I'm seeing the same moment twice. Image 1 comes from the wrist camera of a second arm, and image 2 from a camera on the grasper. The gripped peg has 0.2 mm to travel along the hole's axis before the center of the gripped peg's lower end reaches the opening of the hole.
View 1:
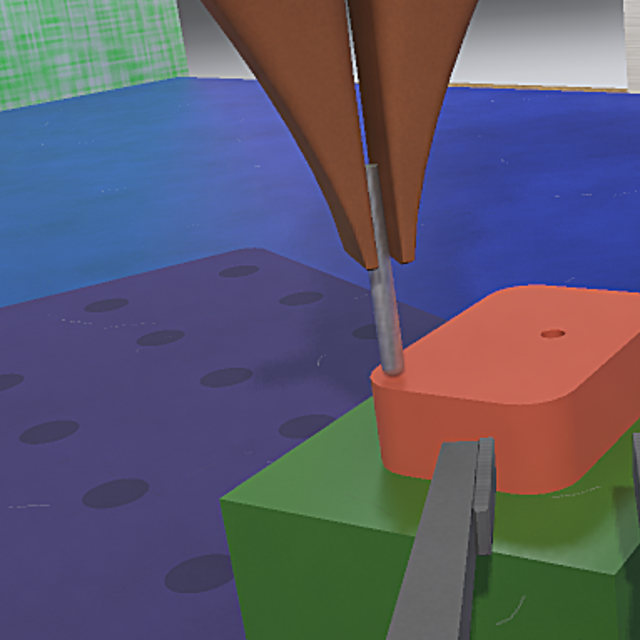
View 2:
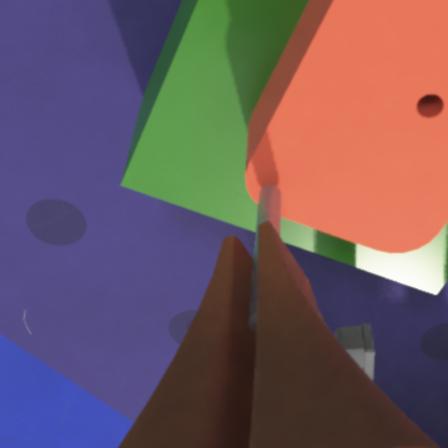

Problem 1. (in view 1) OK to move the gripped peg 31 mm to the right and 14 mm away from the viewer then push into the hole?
Not yet. Tilt the gripped peg's back end 4.6° toward the viewer, pivoting on its tip. Then make that move, and slide it straight in.
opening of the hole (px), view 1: (552, 333)
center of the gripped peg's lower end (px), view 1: (394, 375)
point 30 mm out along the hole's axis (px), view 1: (541, 183)
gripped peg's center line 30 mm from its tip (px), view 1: (372, 213)
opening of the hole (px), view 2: (430, 106)
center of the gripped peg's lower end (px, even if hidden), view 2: (270, 189)
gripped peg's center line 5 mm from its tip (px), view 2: (269, 203)
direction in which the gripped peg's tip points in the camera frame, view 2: [0.01, -0.53, 0.85]
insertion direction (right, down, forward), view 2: [-0.02, -0.60, 0.80]
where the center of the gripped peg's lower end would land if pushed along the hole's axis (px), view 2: (270, 188)
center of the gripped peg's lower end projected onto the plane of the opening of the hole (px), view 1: (394, 376)
